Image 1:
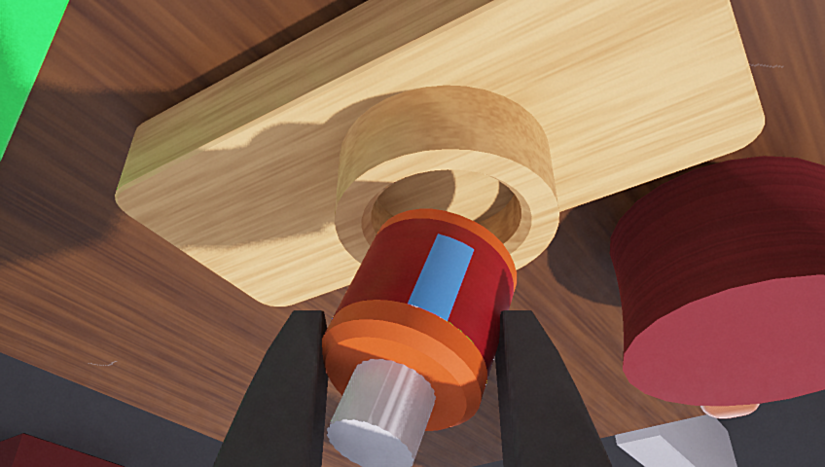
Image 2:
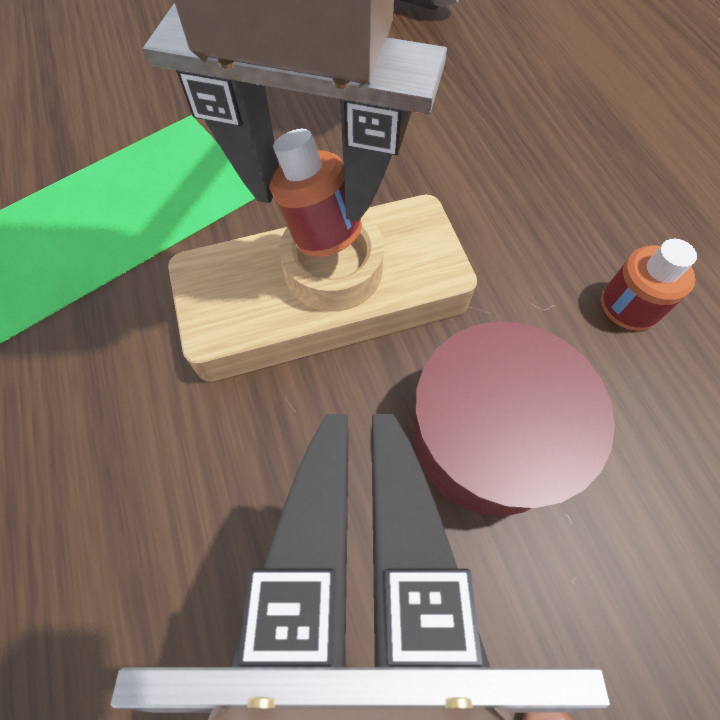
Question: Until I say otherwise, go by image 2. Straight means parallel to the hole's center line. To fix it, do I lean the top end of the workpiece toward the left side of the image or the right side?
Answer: Right side

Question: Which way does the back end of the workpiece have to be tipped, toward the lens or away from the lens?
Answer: Toward the lens

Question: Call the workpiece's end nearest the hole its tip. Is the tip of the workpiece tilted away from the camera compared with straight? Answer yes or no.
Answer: no
